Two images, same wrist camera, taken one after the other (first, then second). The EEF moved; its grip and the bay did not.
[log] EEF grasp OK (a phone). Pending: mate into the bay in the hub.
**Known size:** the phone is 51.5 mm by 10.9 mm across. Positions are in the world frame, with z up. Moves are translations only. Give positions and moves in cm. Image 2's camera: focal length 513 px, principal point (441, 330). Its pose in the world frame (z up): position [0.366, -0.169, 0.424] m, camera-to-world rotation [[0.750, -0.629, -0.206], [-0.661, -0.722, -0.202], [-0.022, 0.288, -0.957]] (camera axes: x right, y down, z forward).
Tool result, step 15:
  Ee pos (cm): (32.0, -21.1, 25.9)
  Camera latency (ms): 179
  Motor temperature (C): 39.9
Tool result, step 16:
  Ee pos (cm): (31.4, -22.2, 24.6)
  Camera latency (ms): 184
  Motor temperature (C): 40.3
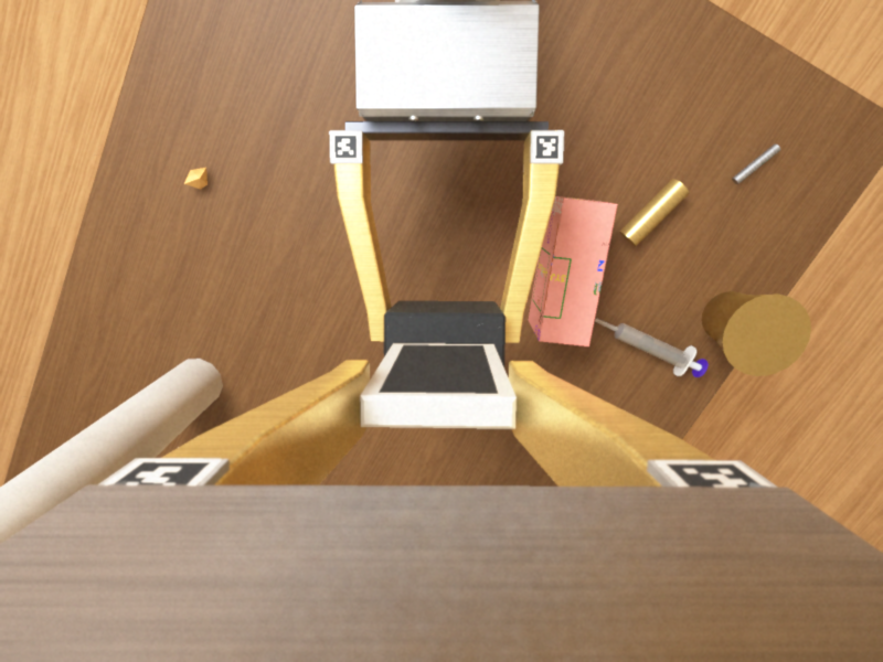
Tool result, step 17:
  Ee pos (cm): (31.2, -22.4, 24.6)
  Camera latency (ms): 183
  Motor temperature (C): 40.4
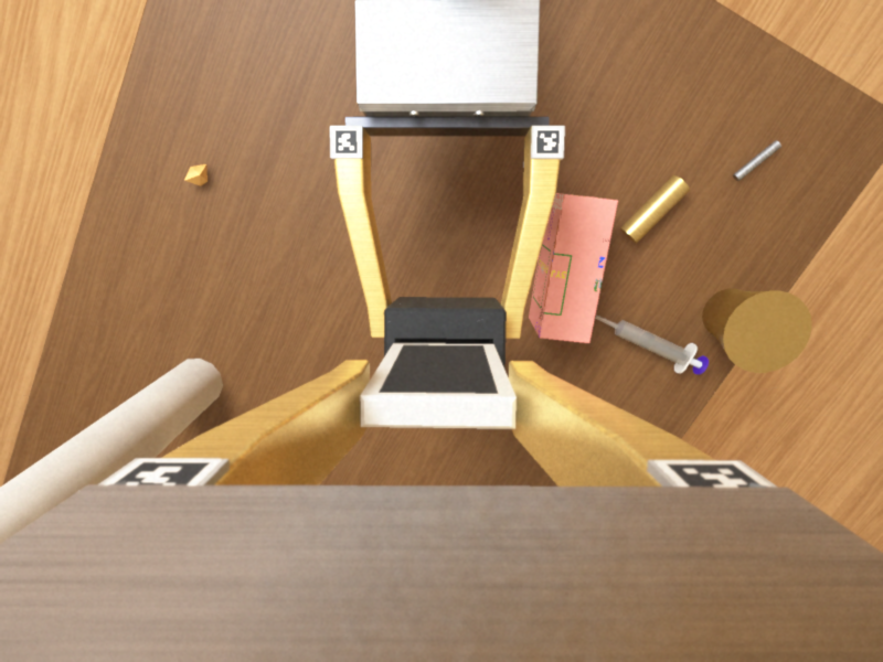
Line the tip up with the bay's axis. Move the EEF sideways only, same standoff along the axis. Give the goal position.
(31.2, -22.4, 24.6)

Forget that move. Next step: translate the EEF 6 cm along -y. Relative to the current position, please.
(0.0, -6.0, 0.0)
